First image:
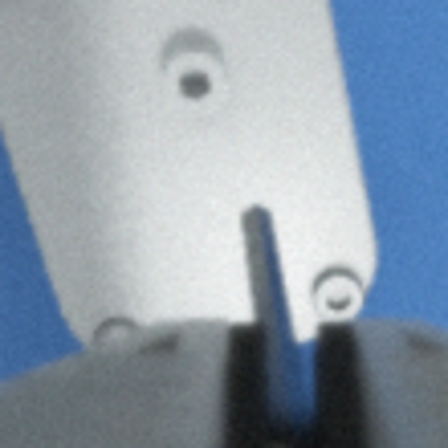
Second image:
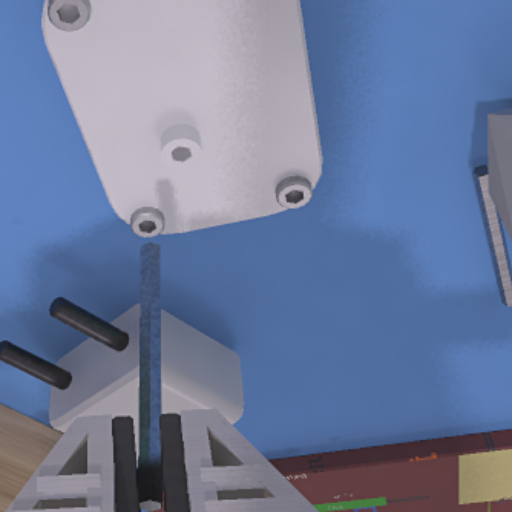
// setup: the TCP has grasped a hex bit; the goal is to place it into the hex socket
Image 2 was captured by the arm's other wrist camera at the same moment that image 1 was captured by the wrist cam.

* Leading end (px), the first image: [256, 218]
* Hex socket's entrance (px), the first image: [195, 84]
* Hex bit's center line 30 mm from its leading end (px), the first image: [283, 391]
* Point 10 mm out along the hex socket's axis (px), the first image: [194, 112]
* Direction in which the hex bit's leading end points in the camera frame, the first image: [-0.06, -0.45, 0.89]
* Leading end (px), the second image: [150, 248]
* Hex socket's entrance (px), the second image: [181, 155]
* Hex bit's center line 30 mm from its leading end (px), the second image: [150, 435]
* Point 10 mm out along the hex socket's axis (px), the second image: [183, 197]
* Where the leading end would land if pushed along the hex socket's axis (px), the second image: [148, 132]
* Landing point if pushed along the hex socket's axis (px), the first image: [245, 130]

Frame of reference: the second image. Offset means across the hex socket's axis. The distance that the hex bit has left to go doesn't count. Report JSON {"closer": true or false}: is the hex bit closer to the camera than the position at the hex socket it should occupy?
{"closer": true}

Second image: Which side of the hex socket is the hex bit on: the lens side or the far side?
the lens side

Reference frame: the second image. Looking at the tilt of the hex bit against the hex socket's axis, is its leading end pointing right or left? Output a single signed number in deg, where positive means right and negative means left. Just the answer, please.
0.8

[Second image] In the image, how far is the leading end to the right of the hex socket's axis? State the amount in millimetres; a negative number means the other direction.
-5.1

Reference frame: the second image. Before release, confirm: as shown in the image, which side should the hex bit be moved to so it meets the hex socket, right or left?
Right

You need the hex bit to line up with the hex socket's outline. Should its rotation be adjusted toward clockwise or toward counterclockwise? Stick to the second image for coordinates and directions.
It should be adjusted toward counterclockwise.

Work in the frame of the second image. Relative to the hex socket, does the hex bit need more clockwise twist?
No.

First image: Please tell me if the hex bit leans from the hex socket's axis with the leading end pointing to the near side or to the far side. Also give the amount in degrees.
Far side, 0.1°
